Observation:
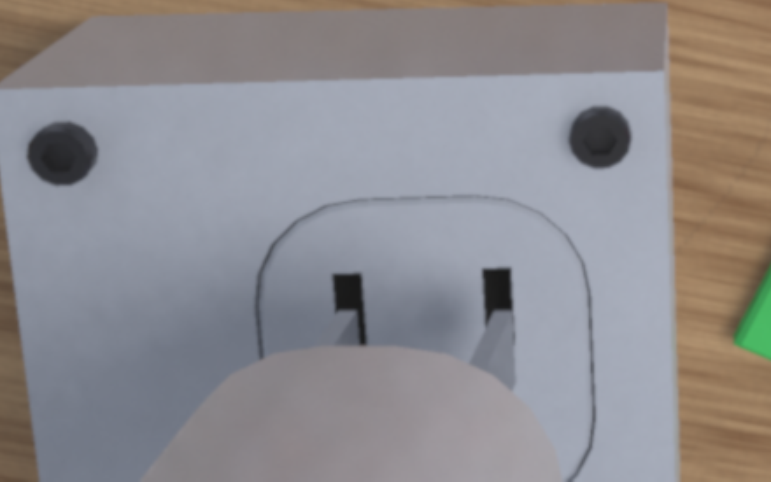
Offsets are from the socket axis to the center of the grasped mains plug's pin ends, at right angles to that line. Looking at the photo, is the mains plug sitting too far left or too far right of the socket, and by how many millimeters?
Too far right, 1.3 mm
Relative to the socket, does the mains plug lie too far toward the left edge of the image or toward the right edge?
It lies too far toward the right edge.
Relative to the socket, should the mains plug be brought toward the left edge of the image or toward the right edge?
It should be brought toward the left edge.
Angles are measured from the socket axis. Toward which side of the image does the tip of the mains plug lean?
Right
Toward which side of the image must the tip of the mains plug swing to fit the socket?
Left
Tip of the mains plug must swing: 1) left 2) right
1
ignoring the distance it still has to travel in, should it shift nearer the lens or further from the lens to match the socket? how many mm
further from the lens, 1.1 mm
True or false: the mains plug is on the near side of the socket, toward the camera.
True
